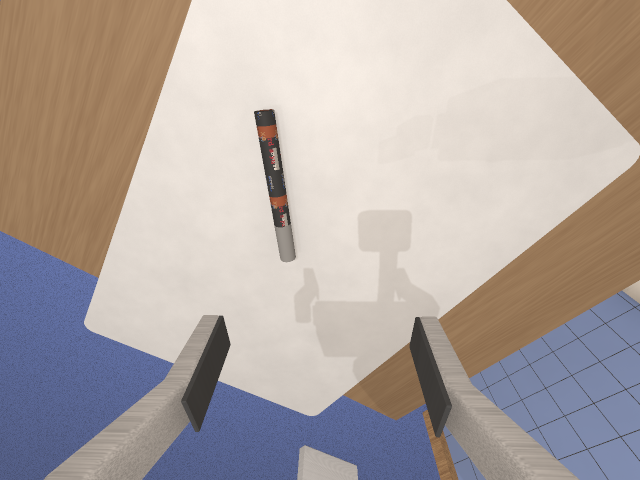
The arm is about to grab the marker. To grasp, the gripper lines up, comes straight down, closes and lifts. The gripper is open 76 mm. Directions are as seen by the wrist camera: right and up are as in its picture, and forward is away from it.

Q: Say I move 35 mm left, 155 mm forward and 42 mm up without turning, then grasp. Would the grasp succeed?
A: No.
